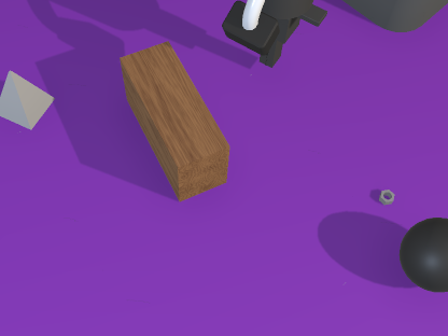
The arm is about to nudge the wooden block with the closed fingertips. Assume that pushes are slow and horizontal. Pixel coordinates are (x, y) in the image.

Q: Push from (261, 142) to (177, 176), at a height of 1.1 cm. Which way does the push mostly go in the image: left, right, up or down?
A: left

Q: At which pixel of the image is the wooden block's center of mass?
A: (174, 121)

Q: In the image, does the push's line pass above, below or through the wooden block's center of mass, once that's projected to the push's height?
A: Below it

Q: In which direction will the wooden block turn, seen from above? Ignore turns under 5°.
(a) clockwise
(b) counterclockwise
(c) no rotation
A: a
